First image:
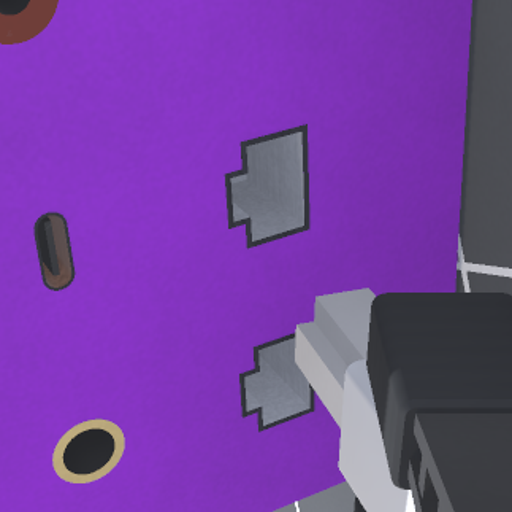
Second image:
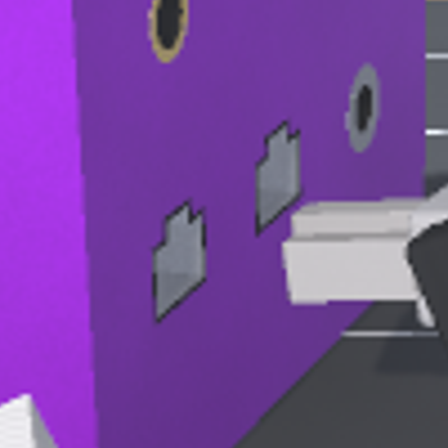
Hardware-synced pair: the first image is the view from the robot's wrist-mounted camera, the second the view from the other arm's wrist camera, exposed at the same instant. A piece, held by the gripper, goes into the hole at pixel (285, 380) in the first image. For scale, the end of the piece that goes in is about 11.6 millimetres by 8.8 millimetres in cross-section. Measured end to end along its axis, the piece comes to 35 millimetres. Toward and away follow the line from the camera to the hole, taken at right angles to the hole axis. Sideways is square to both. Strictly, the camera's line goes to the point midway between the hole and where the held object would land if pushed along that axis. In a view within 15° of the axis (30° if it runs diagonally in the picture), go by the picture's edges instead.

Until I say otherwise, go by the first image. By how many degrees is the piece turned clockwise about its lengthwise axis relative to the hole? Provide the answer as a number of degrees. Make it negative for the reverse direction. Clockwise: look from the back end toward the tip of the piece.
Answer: 4
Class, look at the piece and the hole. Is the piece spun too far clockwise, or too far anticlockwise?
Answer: clockwise
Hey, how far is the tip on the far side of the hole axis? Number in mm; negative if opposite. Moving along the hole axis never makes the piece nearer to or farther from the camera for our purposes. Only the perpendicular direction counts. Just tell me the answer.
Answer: -8.5
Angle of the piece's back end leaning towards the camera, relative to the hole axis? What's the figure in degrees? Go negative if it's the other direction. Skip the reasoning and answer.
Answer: 6
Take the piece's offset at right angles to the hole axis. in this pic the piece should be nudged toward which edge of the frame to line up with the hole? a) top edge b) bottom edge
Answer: b
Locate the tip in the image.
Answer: x=338, y=334
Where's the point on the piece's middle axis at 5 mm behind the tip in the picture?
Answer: x=356, y=356
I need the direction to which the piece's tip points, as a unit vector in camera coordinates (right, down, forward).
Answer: [-0.30, -0.47, 0.83]
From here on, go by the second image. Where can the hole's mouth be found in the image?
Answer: x=179, y=265
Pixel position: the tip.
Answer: x=305, y=257
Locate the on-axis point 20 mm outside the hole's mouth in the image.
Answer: x=355, y=289
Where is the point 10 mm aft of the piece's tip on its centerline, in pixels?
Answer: x=390, y=255
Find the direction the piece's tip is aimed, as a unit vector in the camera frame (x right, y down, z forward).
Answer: [-0.95, 0.00, 0.33]
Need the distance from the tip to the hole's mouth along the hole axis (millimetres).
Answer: 9.5
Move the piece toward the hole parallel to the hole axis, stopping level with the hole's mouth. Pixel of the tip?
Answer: x=224, y=247
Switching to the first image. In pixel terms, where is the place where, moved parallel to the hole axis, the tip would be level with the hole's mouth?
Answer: x=297, y=297
